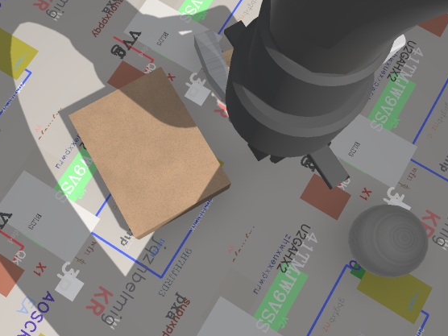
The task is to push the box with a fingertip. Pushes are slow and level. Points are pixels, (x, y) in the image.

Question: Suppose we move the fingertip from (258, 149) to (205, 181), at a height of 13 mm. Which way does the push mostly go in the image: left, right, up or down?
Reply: left

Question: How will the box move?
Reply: It slides, and turns clockwise by about 15° (seen from above).
